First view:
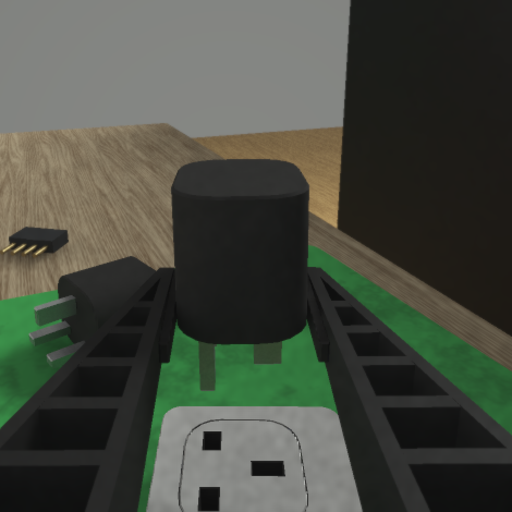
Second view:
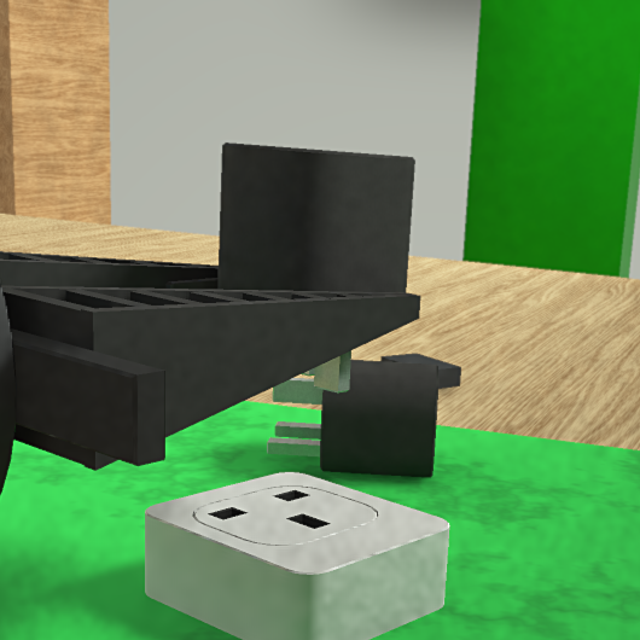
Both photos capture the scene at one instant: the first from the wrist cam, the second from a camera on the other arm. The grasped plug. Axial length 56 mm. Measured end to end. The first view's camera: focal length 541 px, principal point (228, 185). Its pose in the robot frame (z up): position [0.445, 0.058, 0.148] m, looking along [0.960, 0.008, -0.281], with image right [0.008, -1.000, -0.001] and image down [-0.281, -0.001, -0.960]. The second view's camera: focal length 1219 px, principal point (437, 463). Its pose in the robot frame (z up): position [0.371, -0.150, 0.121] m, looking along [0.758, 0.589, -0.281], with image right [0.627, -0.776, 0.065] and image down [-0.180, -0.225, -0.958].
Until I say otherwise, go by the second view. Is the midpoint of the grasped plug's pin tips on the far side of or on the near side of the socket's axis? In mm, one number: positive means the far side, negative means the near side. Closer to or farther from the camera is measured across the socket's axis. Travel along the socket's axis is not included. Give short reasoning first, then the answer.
The second view: tip at (308, 384), socket at (286, 513)
The first view: tip at (241, 361), socket at (242, 468)
Let g be the gap along the axis, d the offset away from the second view's camera, and s the offset to the right in the second view
s ≈ 4.4 mm
In the second view it looks 31.9 mm out along the axis: 0.95 g + 0.33 d = 31.9
In the first view it looks -0.5 mm across the axis (right is positive): -0.72 d + 0.7 s = -0.5
Solving: g = 31.9 mm, d = 5.0 mm
=> 5.0
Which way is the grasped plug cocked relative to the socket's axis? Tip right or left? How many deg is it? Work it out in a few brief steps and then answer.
Tip at (308, 384)
50 mm back along its center line: (319, 176)
If it were straight, that would be at (316, 176)
The difference has a component of 3.0 px right
At about 4.27 px/mm, that's 3.0 / 4.27 = 0.7 mm
Its top leans asin(0.7 / 50) = 1° that way, so its tip points left
=> left, 1 degree
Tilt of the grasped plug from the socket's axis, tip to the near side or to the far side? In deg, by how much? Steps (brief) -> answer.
If it were straight, the grasped plug would be seen about 77° from end-on
It's seen about 79° from end-on
Its top leans 79 - 77 = 2° to the far side, so its tip points to the near side
=> near side, 2 degrees
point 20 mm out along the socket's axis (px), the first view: (242, 411)
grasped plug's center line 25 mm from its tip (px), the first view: (240, 282)
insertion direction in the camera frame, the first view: [0.00, 0.96, 0.28]
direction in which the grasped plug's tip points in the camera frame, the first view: [0.02, 0.97, 0.24]
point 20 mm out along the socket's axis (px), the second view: (289, 436)
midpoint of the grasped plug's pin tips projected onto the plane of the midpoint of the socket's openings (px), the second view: (304, 507)
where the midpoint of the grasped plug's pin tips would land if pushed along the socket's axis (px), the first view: (241, 451)
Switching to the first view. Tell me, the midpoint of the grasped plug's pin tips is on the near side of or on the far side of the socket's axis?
far side
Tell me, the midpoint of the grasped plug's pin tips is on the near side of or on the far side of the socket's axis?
far side
